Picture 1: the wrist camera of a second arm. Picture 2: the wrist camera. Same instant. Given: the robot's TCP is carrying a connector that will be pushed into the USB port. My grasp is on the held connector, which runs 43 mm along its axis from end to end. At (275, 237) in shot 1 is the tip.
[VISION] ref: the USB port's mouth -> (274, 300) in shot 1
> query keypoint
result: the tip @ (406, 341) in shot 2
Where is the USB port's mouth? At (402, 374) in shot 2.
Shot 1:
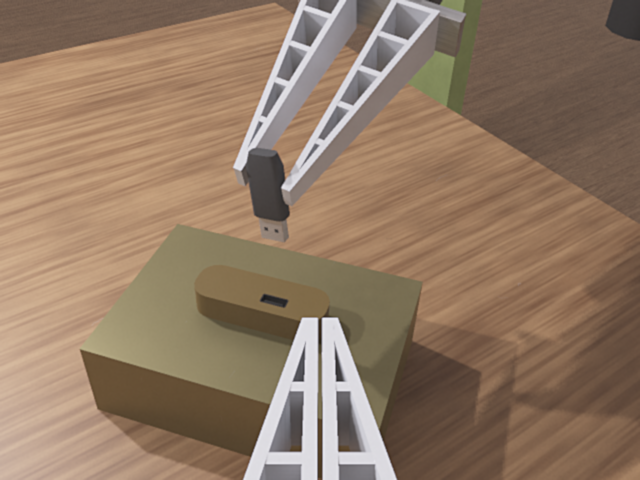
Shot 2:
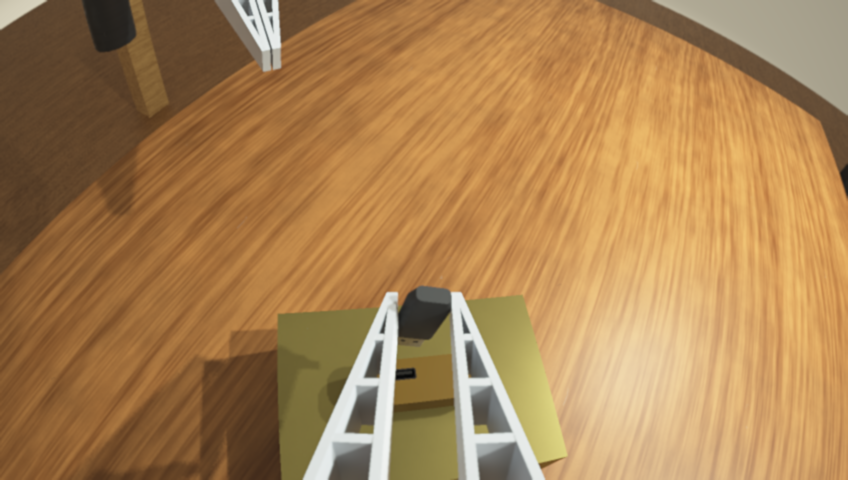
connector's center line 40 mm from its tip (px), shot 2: (431, 298)
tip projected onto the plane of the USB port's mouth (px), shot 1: (276, 301)
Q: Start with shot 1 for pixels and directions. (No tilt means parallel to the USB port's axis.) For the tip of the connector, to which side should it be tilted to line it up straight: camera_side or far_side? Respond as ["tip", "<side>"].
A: ["tip", "far_side"]
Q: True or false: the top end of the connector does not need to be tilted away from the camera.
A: True
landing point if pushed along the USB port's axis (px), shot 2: (400, 374)
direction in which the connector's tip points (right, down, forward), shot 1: [0.09, 0.82, 0.56]
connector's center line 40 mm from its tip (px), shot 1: (263, 158)
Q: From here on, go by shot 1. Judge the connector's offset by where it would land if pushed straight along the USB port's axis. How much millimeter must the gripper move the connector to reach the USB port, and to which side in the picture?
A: 1.0 mm to the left
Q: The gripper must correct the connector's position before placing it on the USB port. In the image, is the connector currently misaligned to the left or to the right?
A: To the right
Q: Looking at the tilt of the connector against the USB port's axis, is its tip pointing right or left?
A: right
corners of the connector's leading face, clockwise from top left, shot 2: (392, 334), (420, 337), (420, 347), (392, 344)
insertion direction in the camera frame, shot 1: [-0.03, 0.77, 0.64]
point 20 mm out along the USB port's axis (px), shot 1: (273, 270)
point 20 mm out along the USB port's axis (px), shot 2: (405, 359)
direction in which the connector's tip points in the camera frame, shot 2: [-0.25, 0.56, 0.79]
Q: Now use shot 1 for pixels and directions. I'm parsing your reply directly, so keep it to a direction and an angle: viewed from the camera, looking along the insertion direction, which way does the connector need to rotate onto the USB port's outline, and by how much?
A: counterclockwise 8°
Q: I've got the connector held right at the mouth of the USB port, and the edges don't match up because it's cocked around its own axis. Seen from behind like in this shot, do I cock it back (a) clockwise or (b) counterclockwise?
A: b
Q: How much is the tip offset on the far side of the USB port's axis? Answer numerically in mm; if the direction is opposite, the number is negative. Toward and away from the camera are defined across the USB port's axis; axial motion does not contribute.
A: -0.5
